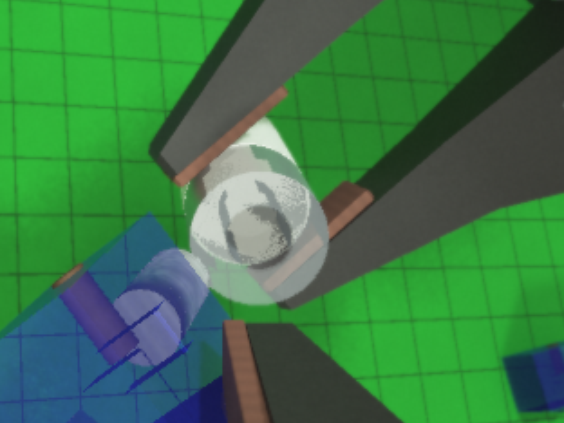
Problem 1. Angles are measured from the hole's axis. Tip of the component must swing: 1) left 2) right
1

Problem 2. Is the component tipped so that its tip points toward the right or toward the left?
Its tip points toward the right.

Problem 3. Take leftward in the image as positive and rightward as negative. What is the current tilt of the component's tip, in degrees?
-13°

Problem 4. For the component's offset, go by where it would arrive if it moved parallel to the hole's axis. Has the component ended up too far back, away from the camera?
No

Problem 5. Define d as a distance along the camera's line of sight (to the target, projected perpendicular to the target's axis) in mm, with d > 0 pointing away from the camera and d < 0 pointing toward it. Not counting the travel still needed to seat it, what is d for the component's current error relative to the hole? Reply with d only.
-5

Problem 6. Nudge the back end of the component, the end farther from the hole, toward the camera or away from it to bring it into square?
Away from it

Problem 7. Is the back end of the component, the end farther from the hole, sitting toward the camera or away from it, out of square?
Toward the camera

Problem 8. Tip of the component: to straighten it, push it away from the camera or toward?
Toward

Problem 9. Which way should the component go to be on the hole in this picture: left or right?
right
